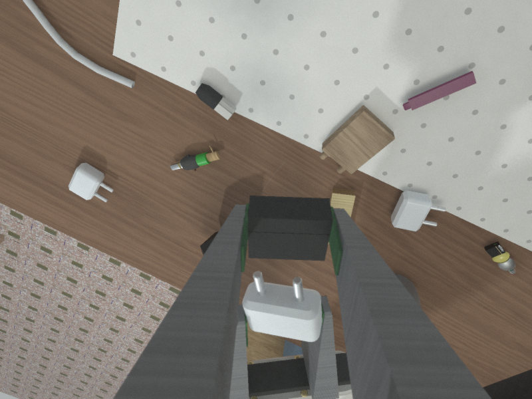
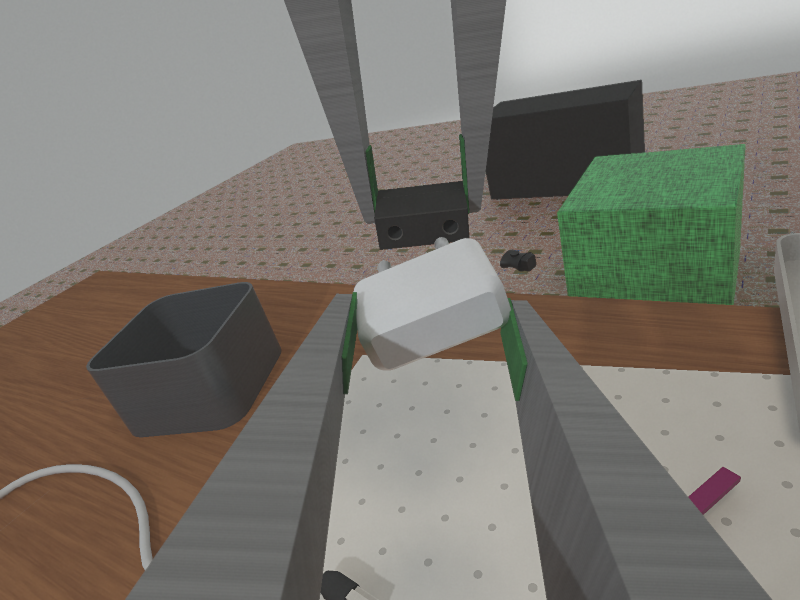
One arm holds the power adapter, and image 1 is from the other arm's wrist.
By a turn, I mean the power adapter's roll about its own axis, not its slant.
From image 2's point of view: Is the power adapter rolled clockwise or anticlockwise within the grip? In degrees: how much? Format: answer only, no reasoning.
23° anticlockwise
